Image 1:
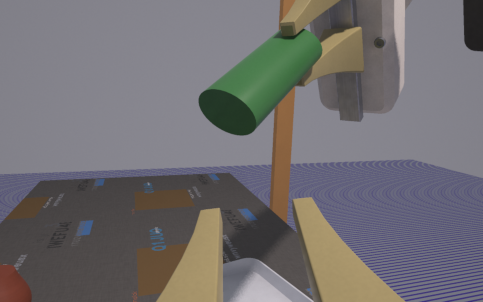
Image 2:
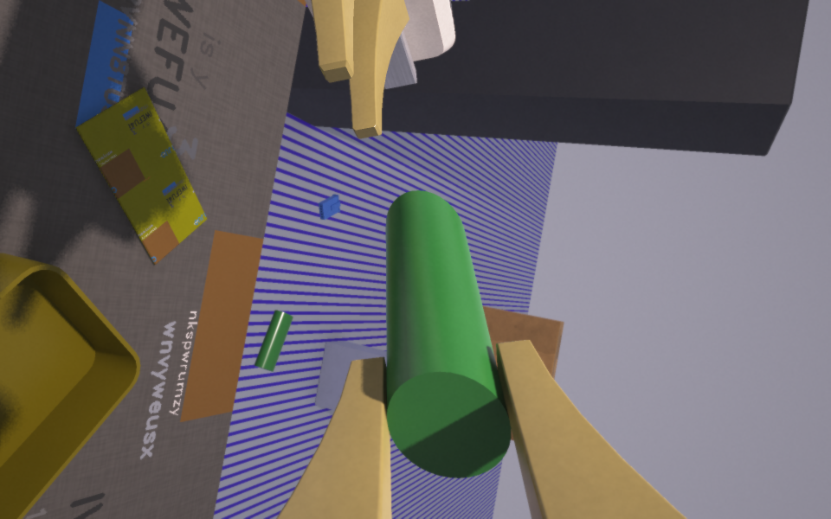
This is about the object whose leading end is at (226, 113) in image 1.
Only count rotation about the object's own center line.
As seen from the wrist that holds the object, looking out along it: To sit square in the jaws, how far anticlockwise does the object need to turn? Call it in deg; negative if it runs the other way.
-17
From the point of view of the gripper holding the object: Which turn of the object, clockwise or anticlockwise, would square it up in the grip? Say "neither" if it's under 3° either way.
Clockwise
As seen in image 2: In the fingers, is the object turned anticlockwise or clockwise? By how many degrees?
17° anticlockwise
